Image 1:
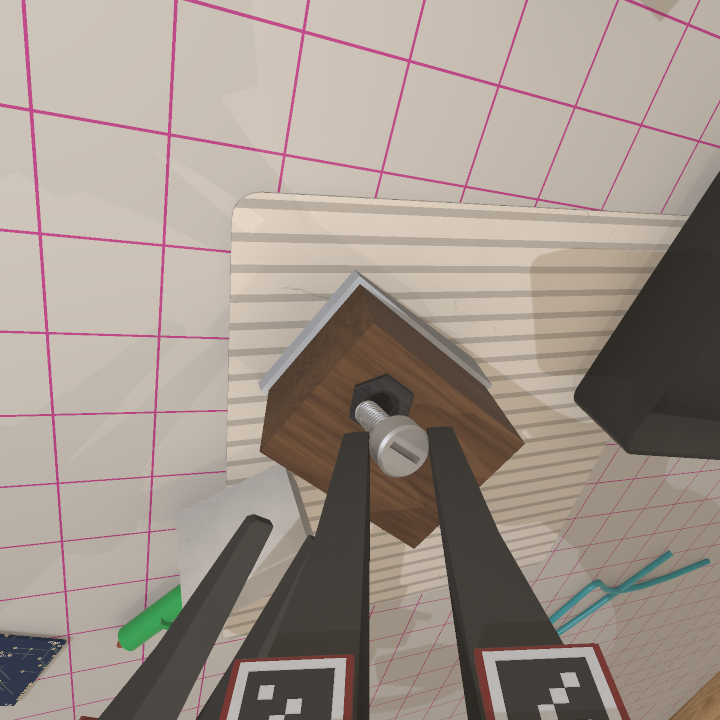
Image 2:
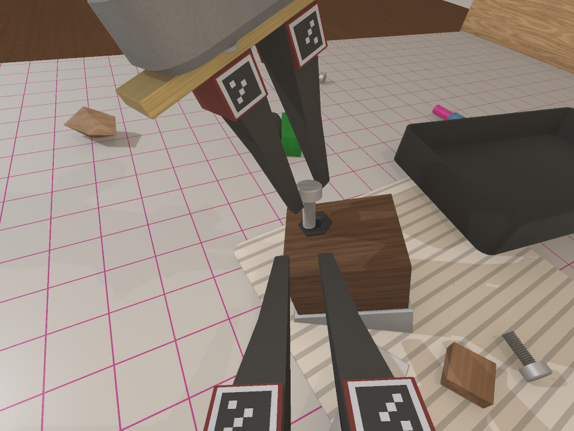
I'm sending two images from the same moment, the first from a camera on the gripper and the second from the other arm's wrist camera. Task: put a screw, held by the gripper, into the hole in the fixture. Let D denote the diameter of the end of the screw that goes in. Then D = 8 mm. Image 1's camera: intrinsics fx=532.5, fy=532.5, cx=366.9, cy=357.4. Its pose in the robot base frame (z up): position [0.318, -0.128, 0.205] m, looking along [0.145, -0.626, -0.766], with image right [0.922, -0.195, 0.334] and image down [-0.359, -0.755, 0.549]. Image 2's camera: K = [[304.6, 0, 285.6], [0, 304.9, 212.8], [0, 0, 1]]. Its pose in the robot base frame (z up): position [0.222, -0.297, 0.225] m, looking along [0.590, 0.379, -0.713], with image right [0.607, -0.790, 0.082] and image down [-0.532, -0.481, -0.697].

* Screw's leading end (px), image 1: [366, 411]
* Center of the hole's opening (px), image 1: [381, 407]
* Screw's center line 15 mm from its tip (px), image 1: [386, 432]
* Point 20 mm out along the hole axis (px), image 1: [390, 441]
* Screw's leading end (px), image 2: [309, 225]
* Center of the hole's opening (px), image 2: [314, 222]
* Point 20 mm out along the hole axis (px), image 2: [308, 198]
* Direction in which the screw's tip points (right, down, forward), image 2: [0.05, 0.85, 0.53]
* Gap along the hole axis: 1.6 mm
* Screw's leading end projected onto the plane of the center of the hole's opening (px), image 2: [309, 227]
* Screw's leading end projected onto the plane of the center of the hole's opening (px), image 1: [365, 409]

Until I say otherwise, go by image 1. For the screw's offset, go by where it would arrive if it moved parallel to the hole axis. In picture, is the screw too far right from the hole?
No

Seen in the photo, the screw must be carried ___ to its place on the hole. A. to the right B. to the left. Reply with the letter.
A

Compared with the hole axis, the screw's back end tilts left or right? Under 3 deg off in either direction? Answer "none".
Right

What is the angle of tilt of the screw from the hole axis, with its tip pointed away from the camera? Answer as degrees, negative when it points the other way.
0
